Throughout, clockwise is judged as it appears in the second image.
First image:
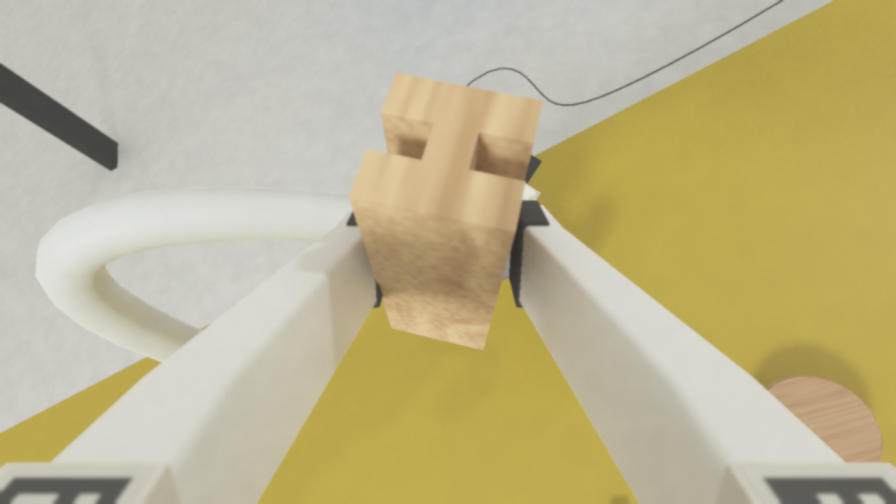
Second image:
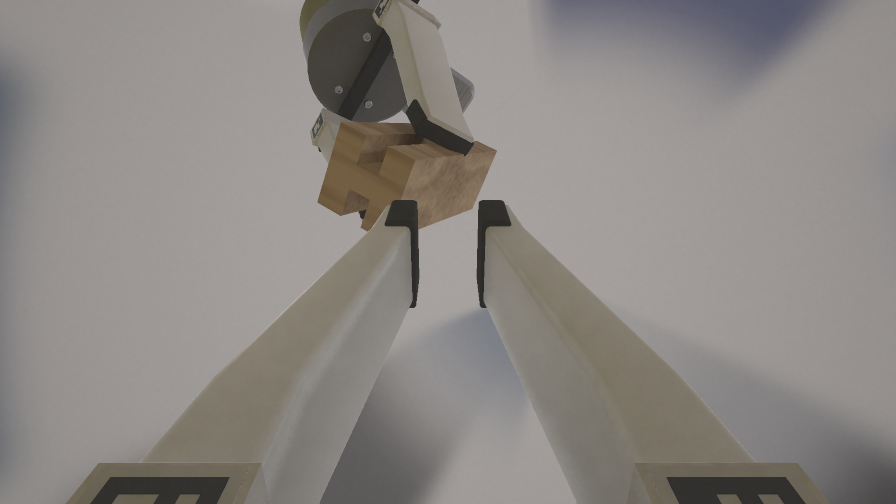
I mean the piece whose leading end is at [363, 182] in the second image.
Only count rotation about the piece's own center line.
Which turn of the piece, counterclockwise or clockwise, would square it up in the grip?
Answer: clockwise
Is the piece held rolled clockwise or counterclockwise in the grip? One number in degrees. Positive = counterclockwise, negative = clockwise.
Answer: 14
